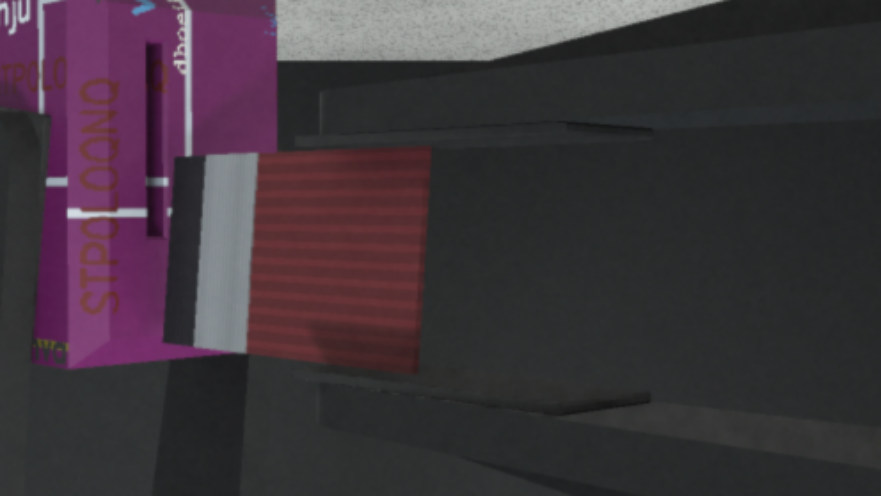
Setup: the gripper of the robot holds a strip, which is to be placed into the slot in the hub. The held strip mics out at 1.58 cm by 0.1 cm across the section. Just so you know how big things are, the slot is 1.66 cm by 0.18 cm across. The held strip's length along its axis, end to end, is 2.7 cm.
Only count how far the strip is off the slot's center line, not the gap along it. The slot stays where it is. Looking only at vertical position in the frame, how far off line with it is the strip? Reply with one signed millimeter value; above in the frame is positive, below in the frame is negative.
-9.4 mm

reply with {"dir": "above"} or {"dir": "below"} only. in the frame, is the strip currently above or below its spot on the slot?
{"dir": "below"}

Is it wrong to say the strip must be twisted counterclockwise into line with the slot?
No

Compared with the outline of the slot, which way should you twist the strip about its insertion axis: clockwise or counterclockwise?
Twist it counterclockwise.

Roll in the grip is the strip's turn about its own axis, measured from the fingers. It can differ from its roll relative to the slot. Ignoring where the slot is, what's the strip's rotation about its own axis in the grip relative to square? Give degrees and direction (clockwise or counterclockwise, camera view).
4.3° clockwise

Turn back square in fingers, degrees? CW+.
-4.3°
